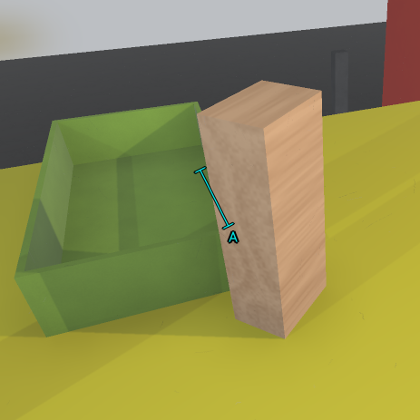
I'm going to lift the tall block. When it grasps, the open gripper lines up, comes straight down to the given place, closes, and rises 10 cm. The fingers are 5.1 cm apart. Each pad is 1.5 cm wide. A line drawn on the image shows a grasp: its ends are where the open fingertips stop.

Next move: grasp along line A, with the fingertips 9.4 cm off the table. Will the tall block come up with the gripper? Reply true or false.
false
